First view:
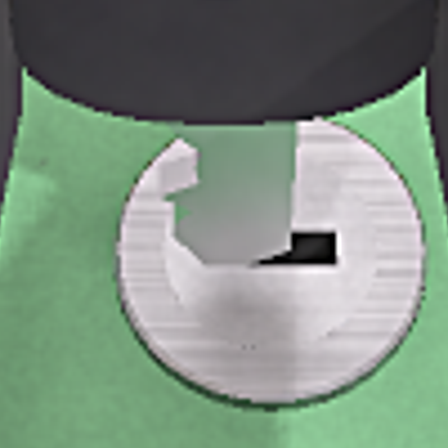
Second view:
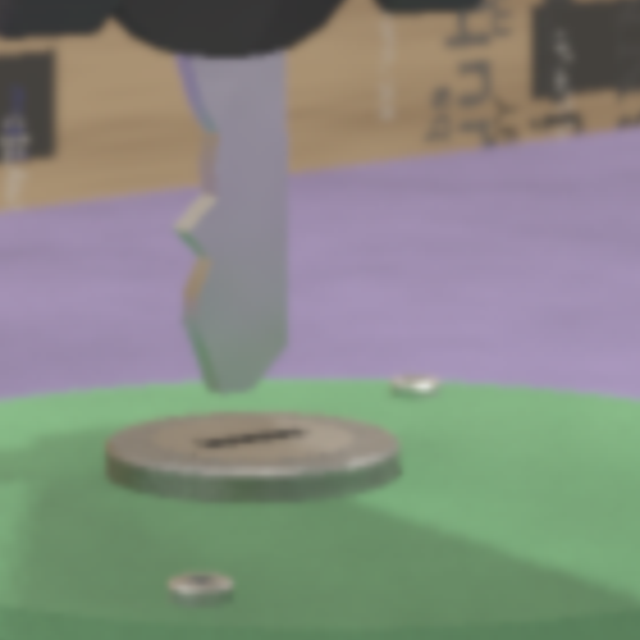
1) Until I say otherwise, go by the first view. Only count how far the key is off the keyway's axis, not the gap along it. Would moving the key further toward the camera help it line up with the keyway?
No

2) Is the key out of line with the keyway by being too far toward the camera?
Yes

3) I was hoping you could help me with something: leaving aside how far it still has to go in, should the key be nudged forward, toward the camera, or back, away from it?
back

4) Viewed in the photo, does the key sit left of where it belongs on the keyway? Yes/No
Yes
